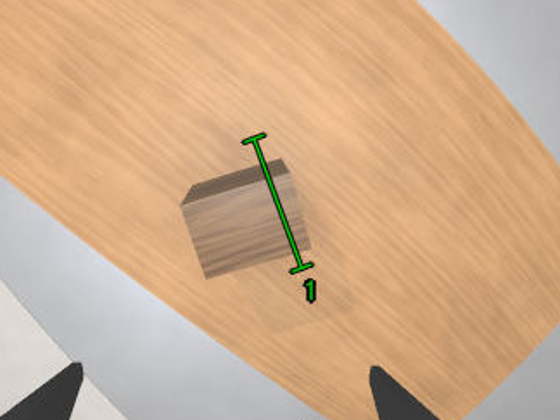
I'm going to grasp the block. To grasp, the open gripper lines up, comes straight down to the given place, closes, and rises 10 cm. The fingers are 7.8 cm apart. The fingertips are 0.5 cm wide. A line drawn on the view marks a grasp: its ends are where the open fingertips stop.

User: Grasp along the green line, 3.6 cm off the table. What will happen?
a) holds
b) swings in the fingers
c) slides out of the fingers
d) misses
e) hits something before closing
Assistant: a
